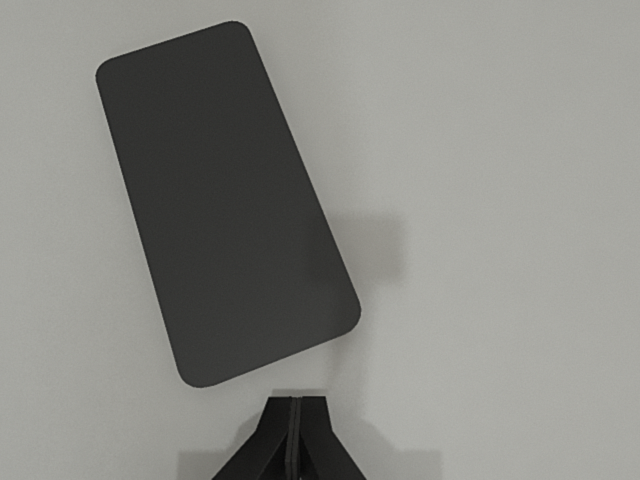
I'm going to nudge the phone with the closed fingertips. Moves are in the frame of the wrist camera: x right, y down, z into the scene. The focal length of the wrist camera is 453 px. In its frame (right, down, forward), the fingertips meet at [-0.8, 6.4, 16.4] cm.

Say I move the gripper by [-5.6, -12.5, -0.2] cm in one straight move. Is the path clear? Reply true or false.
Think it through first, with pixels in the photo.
Path of the gripper's tip: [297, 418] to [140, 71]
Height above the table: 0.5 cm to 4.1 cm
After 2.1 cm, a finger hits the phone at [245, 372].
Answer: false
